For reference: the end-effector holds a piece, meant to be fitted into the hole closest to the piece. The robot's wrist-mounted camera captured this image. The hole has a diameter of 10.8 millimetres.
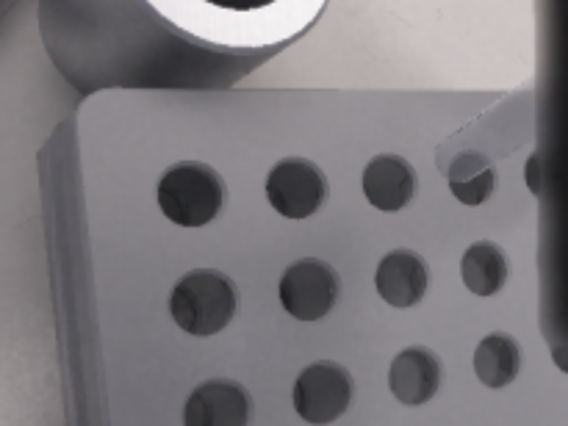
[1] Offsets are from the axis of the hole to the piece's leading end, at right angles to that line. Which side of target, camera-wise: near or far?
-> Near.
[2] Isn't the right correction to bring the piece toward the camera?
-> No
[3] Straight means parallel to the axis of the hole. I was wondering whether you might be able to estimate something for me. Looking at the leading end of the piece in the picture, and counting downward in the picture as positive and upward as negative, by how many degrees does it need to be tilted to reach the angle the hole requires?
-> -8°
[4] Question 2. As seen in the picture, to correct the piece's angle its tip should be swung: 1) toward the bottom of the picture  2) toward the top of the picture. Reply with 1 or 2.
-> 2
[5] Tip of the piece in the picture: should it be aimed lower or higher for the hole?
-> higher
